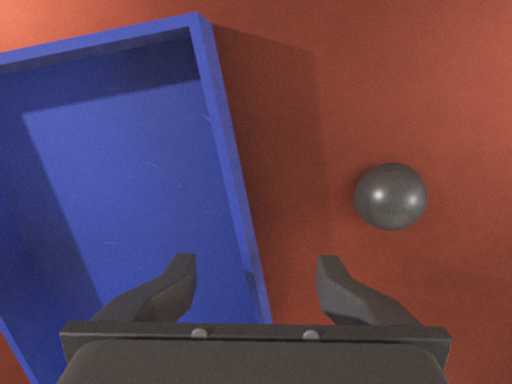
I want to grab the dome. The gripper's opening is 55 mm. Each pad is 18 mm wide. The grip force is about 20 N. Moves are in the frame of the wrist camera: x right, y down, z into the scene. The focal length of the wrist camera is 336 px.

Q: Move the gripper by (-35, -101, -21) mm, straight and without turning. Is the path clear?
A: No.

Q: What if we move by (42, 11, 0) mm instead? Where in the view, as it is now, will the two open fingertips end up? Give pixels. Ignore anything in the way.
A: (287, 294) and (407, 296)

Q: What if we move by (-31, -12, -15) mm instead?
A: (114, 250) and (246, 252)

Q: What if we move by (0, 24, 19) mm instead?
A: (203, 308) and (309, 310)

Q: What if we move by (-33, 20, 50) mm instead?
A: (157, 283) and (247, 285)

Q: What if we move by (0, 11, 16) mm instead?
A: (201, 284) and (310, 286)

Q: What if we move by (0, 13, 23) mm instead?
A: (204, 284) and (308, 286)

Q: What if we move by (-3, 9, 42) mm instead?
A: (204, 268) and (298, 269)
